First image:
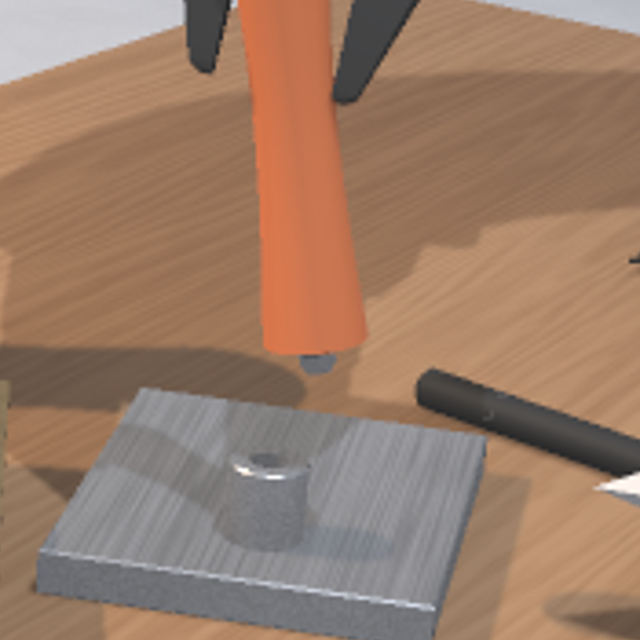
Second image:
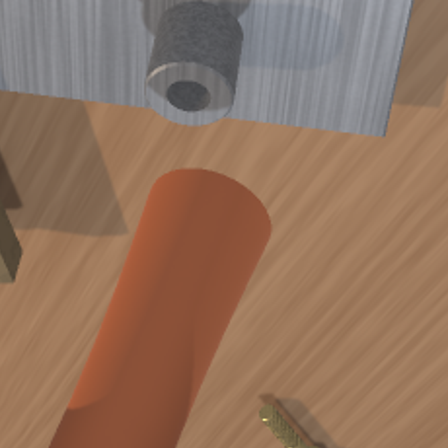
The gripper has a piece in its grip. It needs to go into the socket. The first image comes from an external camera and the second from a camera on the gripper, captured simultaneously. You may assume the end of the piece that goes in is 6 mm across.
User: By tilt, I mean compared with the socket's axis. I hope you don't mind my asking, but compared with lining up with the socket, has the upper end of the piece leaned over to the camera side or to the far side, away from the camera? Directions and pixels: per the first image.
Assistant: Far side

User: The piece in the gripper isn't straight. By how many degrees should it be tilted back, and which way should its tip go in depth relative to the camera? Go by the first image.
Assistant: 4°, tip away from the camera

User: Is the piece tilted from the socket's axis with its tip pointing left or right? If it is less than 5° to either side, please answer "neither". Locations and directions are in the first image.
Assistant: right

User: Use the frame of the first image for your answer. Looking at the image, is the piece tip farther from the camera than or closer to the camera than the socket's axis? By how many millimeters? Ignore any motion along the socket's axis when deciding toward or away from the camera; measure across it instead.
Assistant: closer, 0.6 mm
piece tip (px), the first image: (318, 371)
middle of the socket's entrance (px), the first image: (269, 460)
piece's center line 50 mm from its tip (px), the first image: (290, 69)
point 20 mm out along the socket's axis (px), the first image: (279, 347)
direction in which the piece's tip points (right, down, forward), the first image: [0.09, 0.94, 0.32]
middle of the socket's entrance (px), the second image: (188, 96)
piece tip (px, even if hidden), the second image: (220, 187)
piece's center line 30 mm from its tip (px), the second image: (148, 362)
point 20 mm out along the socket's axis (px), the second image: (169, 201)
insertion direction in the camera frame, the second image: [0.12, -0.67, 0.74]
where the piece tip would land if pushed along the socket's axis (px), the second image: (233, 100)
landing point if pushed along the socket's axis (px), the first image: (309, 465)

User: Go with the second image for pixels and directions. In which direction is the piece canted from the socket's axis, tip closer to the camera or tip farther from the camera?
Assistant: farther

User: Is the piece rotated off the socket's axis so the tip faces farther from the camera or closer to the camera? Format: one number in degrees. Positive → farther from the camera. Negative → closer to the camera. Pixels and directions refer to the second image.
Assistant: 2
